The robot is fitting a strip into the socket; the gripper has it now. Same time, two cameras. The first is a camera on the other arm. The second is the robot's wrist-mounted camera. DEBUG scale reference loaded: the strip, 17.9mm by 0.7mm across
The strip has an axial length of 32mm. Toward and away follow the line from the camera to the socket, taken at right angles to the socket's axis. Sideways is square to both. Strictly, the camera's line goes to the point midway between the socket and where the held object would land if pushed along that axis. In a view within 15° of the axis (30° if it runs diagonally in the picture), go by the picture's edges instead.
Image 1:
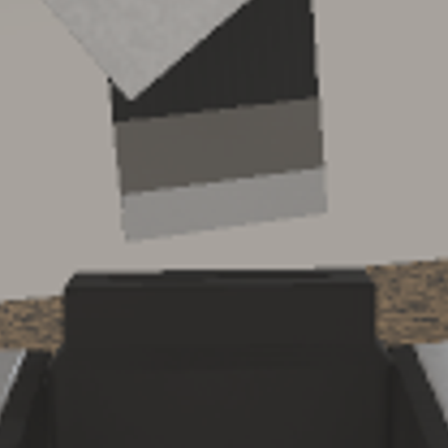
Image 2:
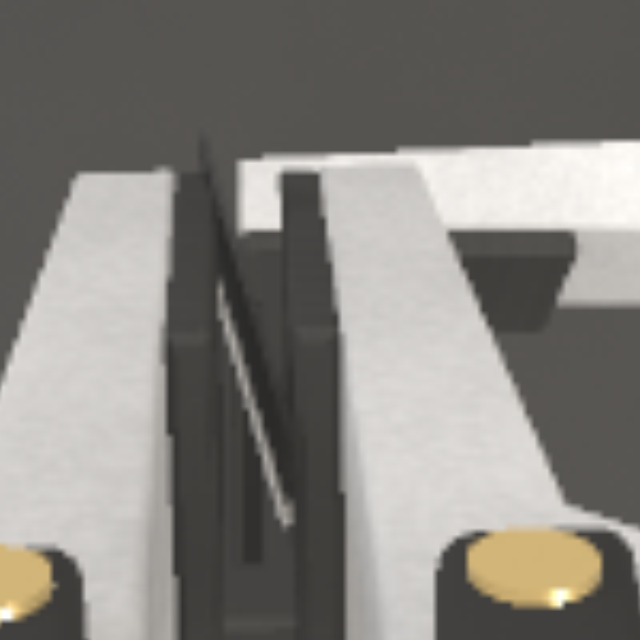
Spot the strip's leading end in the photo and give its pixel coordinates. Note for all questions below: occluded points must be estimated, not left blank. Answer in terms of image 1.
(228, 226)
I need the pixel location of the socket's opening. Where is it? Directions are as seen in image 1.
(219, 277)
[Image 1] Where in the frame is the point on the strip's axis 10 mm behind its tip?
(217, 109)
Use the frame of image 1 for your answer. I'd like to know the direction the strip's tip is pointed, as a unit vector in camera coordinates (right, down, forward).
[0.08, 0.97, 0.24]
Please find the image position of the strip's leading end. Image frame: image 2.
(250, 399)
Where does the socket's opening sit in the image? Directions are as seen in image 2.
(248, 427)
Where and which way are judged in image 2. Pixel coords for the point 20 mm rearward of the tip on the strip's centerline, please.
(248, 333)
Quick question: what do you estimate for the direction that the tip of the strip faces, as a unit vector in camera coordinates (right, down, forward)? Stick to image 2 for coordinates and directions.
[0.01, 0.32, 0.95]
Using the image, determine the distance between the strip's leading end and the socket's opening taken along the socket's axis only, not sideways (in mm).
4
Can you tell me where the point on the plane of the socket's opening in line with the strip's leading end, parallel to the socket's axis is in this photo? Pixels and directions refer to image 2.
(257, 416)
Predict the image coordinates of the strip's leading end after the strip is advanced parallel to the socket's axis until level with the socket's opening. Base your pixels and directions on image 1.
(228, 278)
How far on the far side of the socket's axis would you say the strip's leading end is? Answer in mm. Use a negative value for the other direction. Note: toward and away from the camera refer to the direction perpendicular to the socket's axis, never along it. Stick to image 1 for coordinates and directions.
-1
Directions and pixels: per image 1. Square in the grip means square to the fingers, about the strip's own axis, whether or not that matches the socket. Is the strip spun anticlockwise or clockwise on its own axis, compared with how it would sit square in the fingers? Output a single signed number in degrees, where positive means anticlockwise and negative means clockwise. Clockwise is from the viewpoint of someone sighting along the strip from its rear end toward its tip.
14
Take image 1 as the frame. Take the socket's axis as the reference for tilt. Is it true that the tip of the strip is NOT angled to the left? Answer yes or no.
yes
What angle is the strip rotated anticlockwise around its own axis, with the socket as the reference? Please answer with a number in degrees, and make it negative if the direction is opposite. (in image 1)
15
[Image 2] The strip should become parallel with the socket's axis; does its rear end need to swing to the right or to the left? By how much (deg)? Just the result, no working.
4 degrees left
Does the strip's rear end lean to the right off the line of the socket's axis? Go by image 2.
yes
